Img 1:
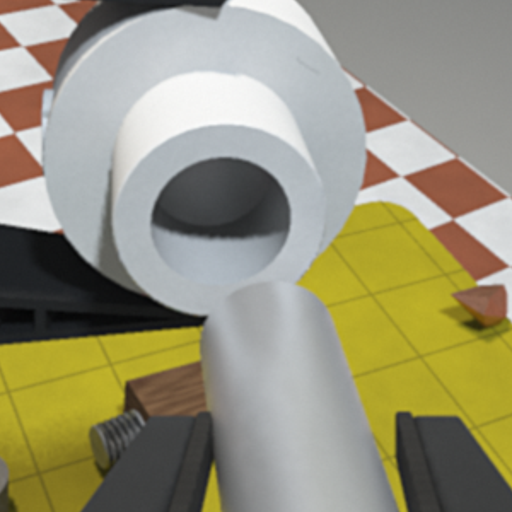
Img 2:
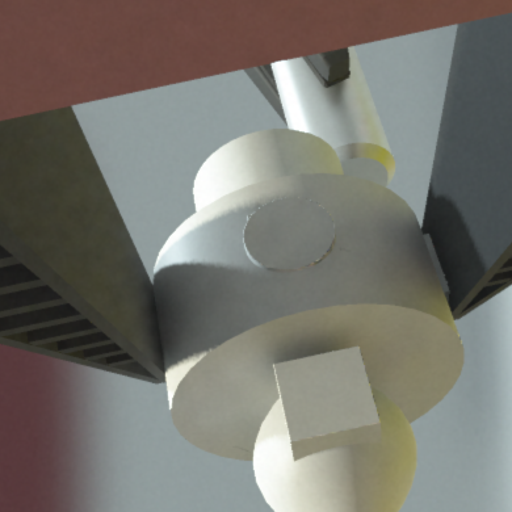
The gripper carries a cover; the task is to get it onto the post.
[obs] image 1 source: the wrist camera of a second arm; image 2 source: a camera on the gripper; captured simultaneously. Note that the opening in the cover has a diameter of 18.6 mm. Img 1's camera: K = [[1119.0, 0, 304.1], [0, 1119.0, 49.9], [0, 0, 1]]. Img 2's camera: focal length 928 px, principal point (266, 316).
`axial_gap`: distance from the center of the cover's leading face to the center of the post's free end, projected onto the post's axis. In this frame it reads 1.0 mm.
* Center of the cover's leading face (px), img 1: (221, 222)
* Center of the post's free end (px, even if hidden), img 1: (265, 334)
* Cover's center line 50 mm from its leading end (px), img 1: (195, 94)
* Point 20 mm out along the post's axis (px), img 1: (249, 263)
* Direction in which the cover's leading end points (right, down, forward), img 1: [0.16, 0.30, -0.94]
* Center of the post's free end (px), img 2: (352, 183)
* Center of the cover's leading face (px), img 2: (267, 183)
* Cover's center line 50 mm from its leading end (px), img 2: (323, 411)
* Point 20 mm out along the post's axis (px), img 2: (377, 263)
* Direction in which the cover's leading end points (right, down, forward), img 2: [-0.18, -0.81, 0.56]
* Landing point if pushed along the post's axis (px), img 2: (266, 179)
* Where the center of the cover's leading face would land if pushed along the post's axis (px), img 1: (222, 225)
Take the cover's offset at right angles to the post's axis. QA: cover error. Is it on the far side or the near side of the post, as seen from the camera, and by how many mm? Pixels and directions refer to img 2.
Near side, 8.2 mm
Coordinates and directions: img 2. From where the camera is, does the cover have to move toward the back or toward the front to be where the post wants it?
back
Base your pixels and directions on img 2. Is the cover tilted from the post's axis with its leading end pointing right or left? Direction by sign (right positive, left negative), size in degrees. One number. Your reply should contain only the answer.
0
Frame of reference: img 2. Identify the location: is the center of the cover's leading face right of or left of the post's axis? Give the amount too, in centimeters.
Left, 1.57 cm
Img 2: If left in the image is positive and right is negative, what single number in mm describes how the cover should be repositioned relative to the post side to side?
-15.7 mm
